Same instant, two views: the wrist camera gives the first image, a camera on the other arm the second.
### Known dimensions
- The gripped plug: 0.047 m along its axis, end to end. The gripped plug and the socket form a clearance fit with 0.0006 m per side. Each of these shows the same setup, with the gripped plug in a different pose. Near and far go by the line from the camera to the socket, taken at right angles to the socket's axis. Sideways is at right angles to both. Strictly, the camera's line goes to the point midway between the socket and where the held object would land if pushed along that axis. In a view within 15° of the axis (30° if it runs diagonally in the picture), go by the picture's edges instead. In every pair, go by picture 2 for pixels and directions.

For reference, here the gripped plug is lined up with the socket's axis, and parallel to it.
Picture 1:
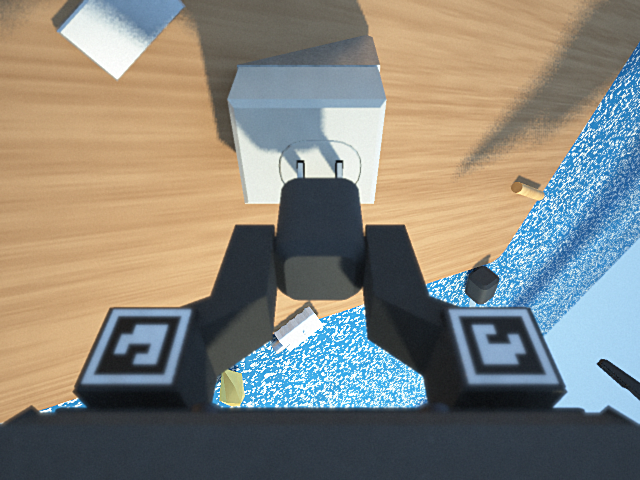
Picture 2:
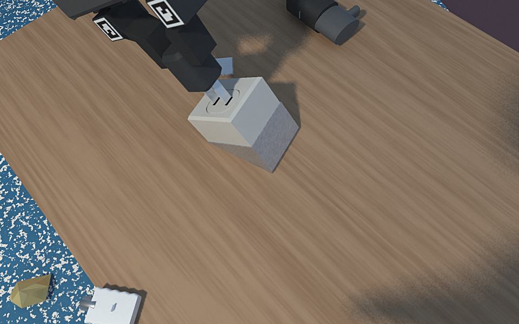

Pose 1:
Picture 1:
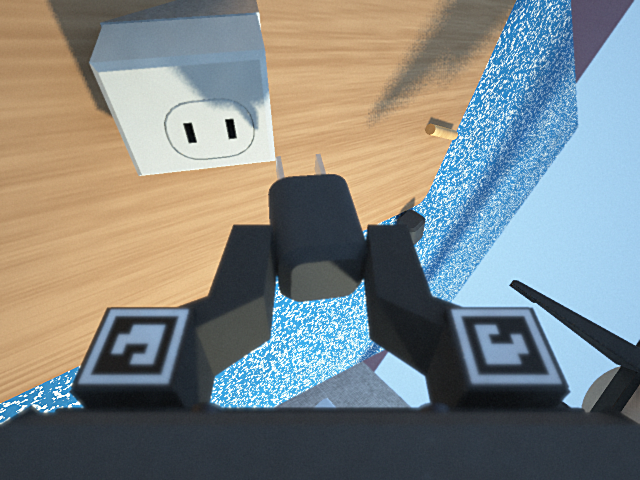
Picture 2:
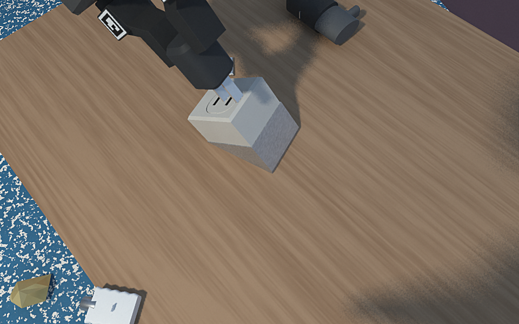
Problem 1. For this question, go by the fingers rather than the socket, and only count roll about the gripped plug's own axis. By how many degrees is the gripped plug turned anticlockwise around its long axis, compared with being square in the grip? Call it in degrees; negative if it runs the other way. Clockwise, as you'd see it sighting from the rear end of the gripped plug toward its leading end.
-3.9

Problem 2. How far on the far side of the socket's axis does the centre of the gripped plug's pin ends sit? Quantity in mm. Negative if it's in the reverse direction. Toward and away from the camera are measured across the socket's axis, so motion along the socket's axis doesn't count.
-26.4

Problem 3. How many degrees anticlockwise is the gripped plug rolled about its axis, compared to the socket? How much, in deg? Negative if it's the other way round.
-3.3
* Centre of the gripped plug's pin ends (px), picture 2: (233, 98)
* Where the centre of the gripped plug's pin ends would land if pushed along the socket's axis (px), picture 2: (242, 110)

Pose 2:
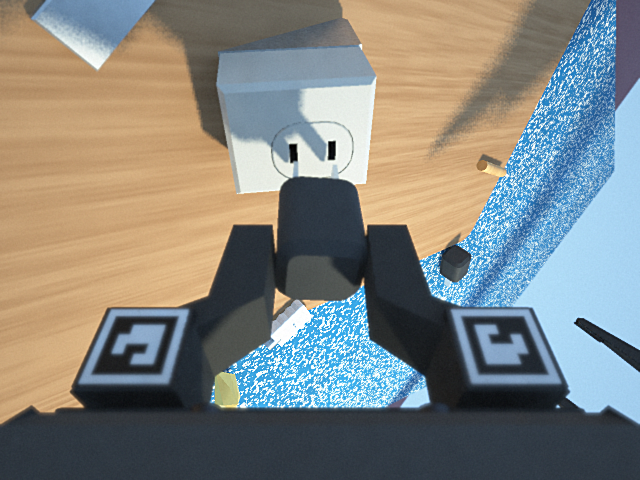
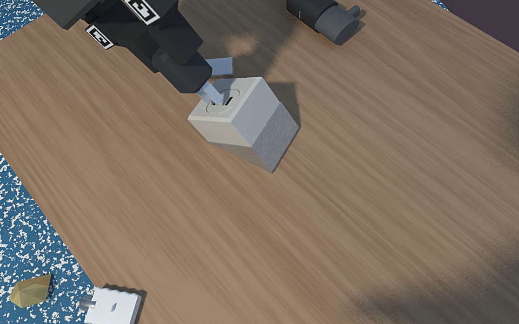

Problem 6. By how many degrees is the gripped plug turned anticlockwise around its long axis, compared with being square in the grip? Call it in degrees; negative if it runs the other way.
-6.8

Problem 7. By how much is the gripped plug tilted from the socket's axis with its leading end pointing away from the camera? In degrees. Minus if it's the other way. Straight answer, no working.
-4.4

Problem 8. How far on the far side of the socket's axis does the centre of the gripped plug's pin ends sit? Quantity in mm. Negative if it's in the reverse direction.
-2.1

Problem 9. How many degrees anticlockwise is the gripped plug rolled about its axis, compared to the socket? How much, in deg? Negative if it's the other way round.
-6.8
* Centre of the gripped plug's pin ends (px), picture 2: (215, 101)
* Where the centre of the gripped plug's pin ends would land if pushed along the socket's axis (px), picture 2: (219, 106)

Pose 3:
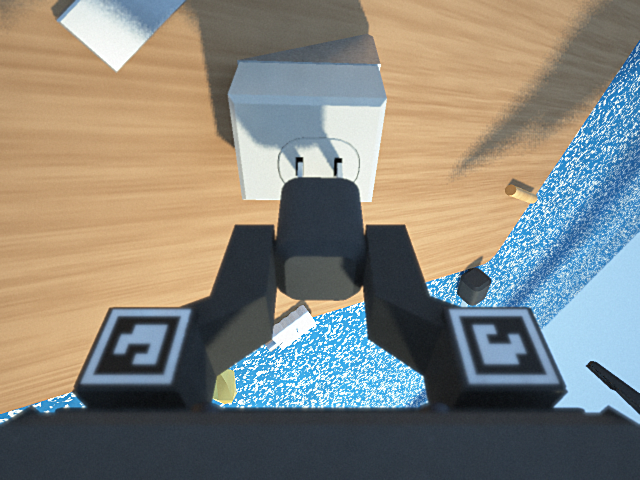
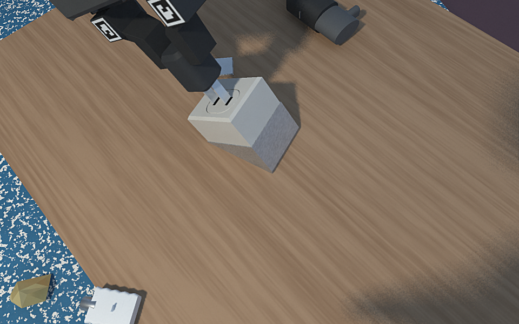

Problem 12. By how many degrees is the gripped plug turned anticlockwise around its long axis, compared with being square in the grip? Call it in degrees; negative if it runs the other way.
-1.5

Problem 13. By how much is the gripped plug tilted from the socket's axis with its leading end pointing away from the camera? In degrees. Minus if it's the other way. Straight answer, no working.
0.1

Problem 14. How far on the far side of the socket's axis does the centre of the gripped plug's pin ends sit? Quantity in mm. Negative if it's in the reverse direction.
-0.6

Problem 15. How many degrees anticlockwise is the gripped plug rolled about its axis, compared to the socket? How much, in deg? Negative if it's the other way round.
0.0
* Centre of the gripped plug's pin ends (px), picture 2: (221, 100)
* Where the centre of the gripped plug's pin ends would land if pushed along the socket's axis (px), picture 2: (222, 101)

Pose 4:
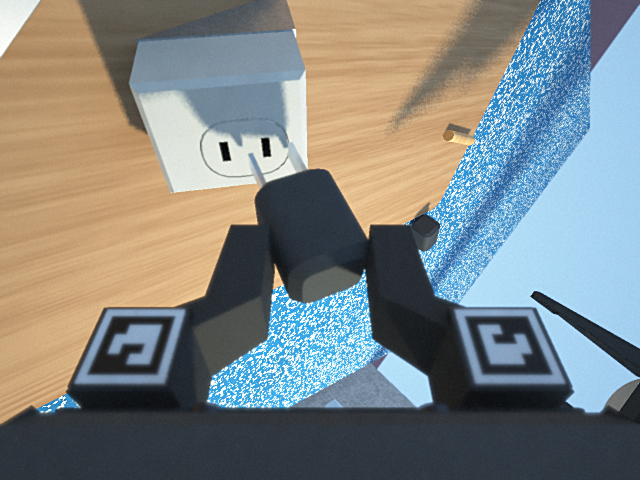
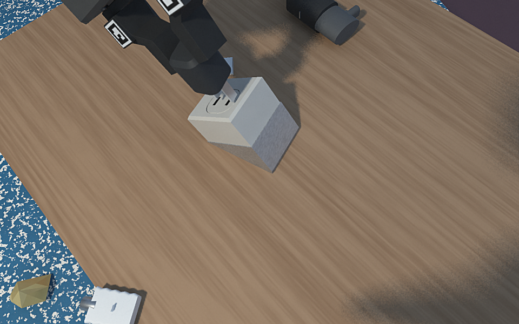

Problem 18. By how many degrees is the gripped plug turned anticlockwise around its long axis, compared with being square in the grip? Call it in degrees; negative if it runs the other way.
-3.2

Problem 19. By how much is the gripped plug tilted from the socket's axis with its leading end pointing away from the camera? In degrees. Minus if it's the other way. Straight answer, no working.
16.0

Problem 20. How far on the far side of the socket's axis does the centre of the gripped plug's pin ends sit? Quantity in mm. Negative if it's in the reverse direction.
-6.4

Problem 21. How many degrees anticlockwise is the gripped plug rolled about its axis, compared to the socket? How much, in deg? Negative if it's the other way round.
0.0
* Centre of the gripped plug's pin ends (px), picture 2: (226, 97)
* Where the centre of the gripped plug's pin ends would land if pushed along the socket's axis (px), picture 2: (230, 100)
